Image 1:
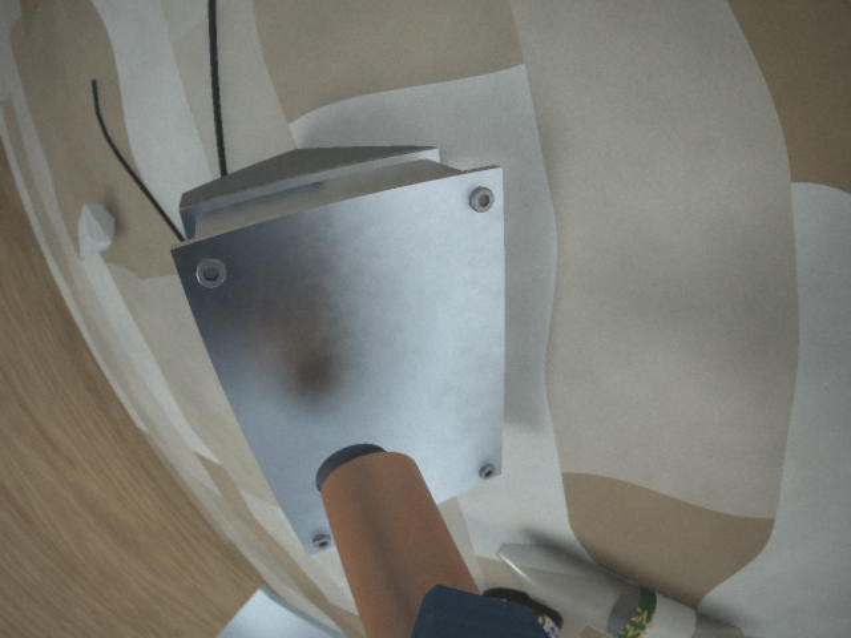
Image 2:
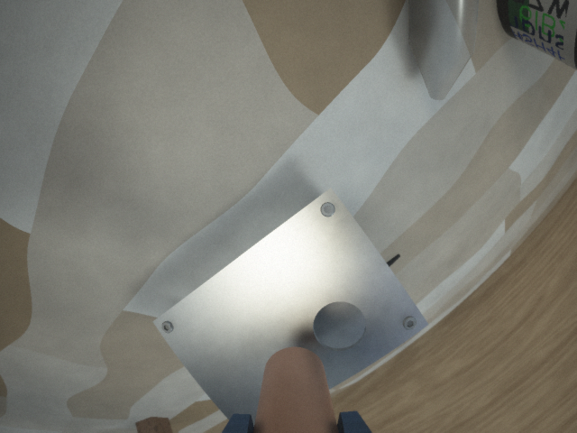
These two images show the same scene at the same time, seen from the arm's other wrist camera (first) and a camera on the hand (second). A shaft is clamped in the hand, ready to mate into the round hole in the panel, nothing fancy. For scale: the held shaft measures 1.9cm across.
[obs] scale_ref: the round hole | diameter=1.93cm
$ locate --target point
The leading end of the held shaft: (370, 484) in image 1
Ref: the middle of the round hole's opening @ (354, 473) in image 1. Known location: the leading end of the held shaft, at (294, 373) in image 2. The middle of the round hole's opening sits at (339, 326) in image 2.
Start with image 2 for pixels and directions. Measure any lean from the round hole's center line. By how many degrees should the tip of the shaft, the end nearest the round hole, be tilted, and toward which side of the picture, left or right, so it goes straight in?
8° to the right
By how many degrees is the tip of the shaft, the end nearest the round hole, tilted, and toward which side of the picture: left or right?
8° to the left
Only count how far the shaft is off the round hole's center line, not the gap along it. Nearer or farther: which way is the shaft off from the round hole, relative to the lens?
Farther
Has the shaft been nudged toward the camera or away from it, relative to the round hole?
Away from it
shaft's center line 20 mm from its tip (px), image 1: (407, 577)
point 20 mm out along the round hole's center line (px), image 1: (385, 536)
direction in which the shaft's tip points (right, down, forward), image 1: [-0.37, -0.56, 0.74]
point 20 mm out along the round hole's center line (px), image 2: (340, 348)
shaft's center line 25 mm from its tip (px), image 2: (295, 418)
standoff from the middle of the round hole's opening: 19 mm
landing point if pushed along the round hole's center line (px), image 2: (300, 350)
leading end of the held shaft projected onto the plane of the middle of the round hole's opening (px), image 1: (340, 423)
